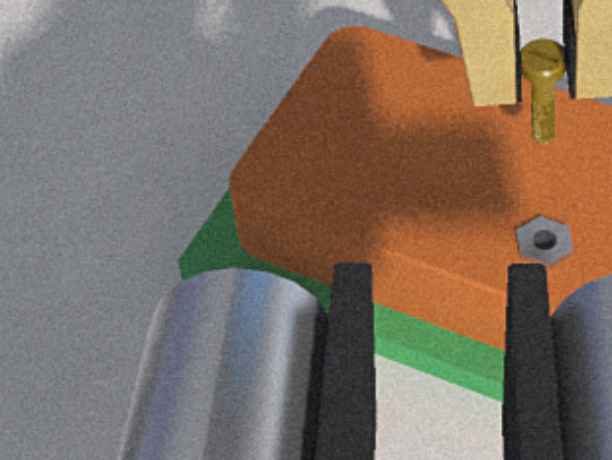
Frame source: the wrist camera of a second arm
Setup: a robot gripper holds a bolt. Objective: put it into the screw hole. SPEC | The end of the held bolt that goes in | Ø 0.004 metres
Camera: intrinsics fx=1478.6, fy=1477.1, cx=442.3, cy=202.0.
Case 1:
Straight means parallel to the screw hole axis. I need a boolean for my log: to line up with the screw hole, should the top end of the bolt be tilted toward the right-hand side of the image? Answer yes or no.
yes

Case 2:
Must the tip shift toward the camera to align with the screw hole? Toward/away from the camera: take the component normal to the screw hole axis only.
yes

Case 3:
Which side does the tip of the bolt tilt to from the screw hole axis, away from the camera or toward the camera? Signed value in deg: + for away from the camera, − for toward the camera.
5

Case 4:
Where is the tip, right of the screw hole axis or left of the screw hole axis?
left
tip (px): [543, 134]
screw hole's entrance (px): [544, 239]
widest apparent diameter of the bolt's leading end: 24 px
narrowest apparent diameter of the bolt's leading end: 19 px
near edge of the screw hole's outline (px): [543, 249]
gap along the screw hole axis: 15.0 mm
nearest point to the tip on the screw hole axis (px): [549, 183]
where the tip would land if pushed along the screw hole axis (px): [538, 191]
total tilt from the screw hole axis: 6 deg
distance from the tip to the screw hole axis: 10.9 mm
